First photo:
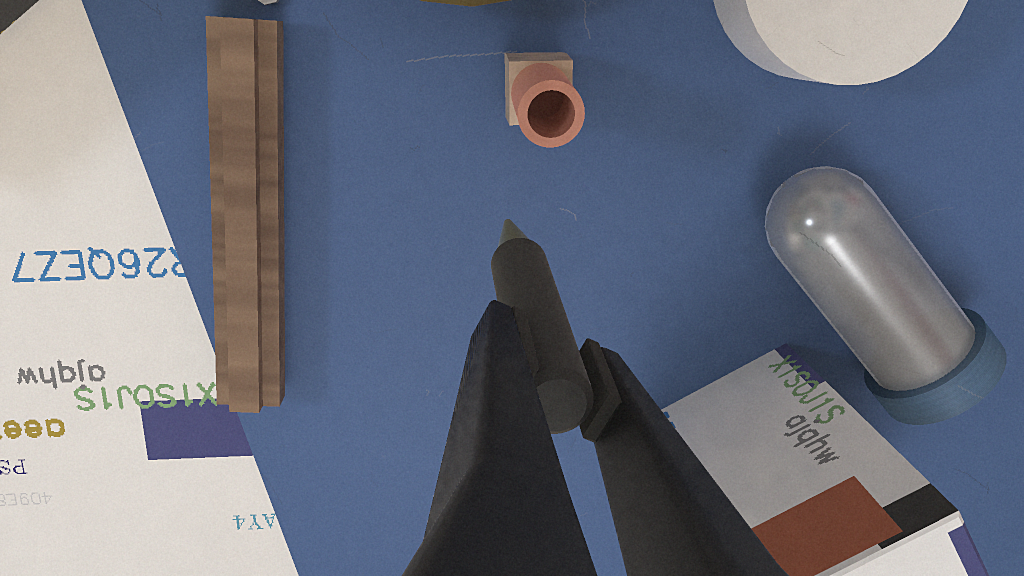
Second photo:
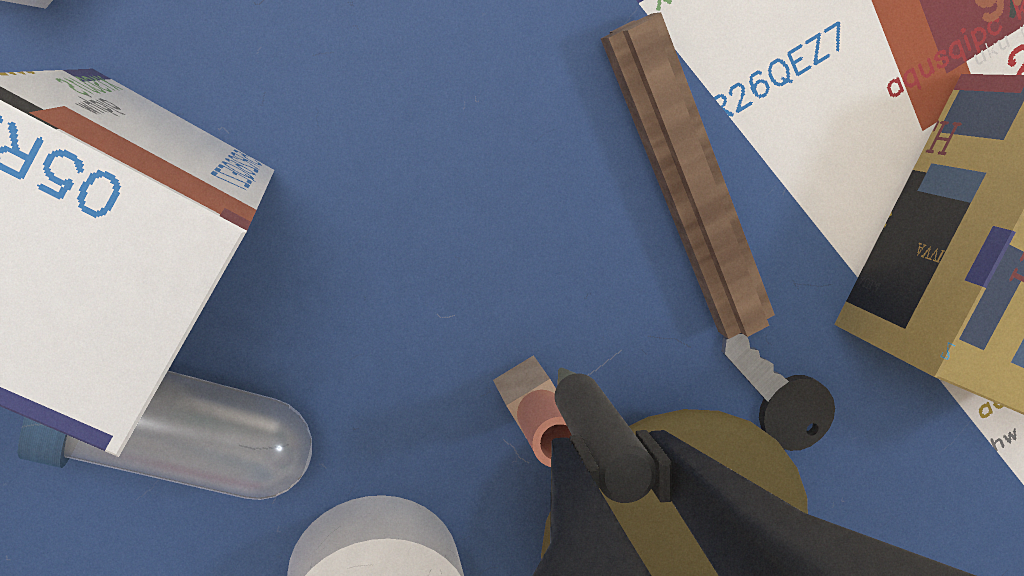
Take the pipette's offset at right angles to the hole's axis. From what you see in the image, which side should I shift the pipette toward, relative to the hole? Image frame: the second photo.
The right
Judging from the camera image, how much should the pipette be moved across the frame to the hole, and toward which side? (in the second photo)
1 mm toward the right
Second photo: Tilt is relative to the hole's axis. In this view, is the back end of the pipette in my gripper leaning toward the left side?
Yes
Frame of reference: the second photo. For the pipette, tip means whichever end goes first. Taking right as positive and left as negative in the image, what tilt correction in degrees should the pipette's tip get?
-3°
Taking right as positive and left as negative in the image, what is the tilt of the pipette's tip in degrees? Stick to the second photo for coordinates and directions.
3°
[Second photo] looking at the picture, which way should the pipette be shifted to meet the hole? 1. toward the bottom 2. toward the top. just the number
1
